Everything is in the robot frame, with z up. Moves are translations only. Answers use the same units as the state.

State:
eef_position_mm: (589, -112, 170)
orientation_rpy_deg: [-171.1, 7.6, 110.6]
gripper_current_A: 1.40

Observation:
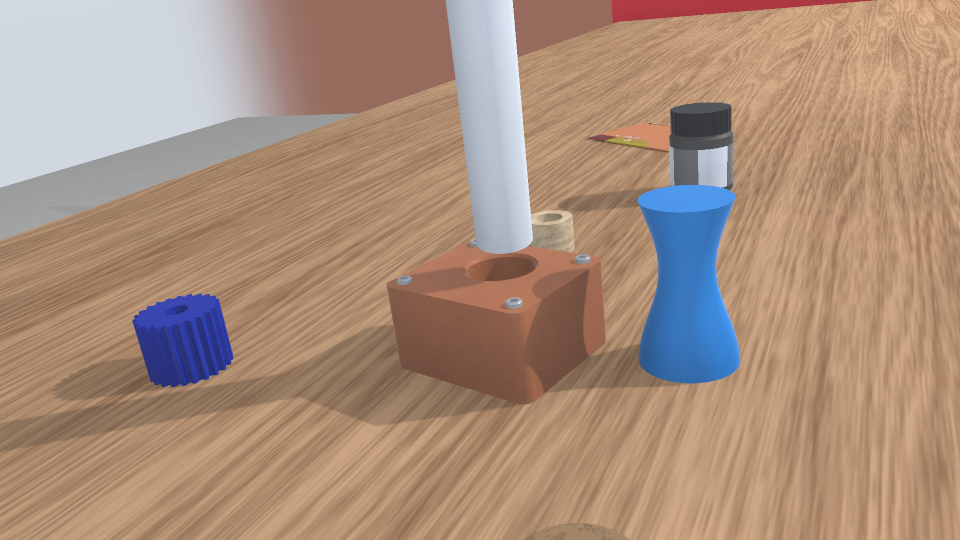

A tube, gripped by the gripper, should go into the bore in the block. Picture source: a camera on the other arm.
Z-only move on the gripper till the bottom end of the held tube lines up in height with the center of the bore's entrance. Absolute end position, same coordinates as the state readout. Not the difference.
(589, -112, 159)
